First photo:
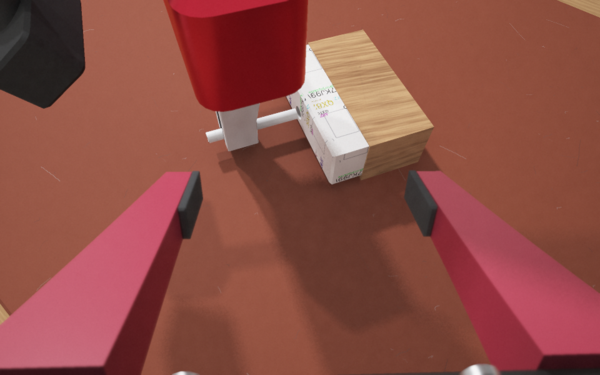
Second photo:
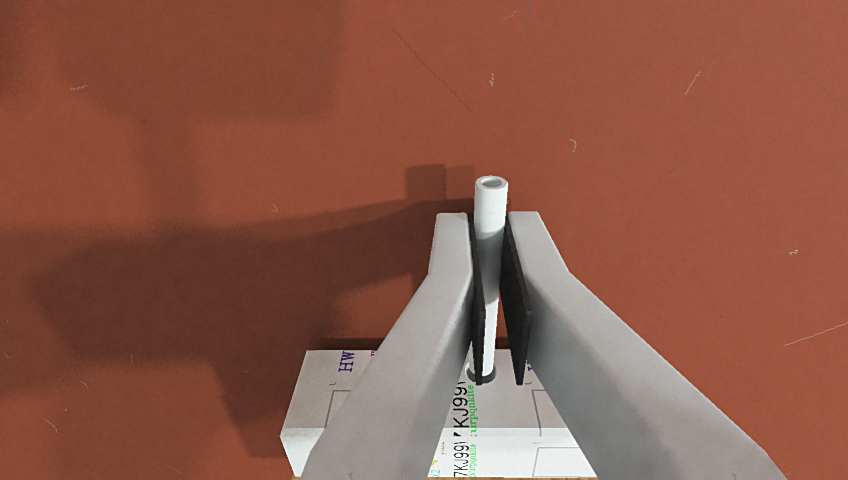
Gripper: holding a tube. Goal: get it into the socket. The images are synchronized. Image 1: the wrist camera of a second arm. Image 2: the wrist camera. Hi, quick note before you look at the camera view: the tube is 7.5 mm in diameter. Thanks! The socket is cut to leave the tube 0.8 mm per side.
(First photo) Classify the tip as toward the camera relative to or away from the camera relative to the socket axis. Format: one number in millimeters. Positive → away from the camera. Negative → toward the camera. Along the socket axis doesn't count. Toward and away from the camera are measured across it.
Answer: 0.1
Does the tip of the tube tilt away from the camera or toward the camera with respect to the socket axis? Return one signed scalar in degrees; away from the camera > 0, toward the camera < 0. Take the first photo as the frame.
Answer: 0
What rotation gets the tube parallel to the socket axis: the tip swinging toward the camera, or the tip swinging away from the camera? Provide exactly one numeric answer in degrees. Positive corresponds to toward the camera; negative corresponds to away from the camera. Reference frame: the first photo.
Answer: 0
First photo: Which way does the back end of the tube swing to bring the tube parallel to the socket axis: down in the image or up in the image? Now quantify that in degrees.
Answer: 0°
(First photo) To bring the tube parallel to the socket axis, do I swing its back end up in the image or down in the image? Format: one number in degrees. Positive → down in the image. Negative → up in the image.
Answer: 0
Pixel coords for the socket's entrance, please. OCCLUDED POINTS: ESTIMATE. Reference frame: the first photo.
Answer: (298, 112)
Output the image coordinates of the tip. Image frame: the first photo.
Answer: (295, 113)
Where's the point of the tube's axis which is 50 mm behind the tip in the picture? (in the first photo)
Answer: (228, 132)
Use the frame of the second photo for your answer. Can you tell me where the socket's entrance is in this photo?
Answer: (480, 370)
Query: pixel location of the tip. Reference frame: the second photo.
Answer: (480, 366)
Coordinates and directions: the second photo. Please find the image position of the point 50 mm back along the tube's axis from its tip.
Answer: (488, 234)
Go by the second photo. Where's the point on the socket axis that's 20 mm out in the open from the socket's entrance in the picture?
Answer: (483, 325)
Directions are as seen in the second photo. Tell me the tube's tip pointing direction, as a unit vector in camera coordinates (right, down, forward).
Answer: [0.03, 0.83, 0.56]
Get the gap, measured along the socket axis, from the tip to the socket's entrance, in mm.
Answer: 2.0 mm
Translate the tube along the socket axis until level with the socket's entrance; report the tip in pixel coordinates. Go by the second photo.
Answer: (480, 370)
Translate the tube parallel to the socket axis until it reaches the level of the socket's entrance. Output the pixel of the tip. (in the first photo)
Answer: (298, 112)
